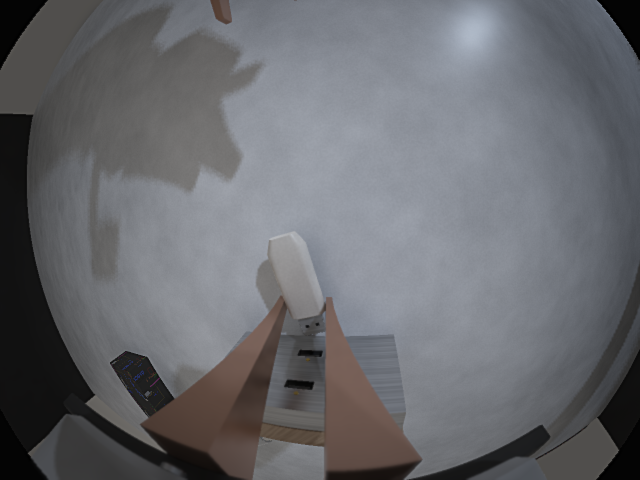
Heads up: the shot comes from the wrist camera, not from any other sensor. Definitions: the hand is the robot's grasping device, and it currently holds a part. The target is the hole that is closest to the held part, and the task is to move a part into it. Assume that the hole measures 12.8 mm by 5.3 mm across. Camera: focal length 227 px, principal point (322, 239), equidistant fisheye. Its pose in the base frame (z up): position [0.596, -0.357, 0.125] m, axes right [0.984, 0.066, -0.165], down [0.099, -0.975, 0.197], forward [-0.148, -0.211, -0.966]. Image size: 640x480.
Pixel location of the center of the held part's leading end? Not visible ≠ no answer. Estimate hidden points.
(315, 331)
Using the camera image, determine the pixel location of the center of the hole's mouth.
(310, 353)
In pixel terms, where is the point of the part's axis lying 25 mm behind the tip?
(300, 290)
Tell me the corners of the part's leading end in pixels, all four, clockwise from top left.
(305, 331), (327, 326), (327, 331), (304, 336)
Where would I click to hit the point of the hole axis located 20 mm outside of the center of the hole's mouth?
(305, 321)
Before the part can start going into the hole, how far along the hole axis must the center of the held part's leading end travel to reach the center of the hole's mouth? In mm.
10.0 mm
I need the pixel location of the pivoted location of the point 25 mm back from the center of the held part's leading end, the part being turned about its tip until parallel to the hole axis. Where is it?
(310, 287)
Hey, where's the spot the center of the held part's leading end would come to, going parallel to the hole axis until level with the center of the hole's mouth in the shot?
(317, 346)
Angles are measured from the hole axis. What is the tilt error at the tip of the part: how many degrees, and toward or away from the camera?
1.7° away from the camera
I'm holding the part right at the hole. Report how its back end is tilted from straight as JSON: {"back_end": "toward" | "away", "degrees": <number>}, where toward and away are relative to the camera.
{"back_end": "toward", "degrees": 1.7}
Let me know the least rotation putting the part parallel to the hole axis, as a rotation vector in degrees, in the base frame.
[-5, -1, -10]
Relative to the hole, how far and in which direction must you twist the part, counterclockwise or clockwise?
Twist it 8.2° clockwise.
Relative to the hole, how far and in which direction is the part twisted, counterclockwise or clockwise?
It's twisted 8.2° counterclockwise.
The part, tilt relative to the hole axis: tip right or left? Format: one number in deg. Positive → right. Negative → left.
10.6
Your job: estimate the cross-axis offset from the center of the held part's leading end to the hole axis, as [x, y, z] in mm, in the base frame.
[-2.9, -0.5, 6.3]
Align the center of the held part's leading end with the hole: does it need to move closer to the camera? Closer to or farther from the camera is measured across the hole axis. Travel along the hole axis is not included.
Yes
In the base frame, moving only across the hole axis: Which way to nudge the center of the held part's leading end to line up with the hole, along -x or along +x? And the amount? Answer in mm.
2.9 mm -x
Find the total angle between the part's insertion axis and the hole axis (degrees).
10.8
